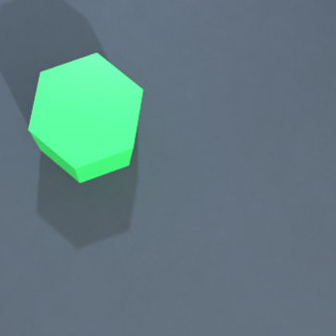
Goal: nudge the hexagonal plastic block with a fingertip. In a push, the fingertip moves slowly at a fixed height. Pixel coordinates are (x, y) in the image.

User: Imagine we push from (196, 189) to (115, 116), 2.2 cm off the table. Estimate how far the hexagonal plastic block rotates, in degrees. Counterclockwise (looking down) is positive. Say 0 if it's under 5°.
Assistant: 28
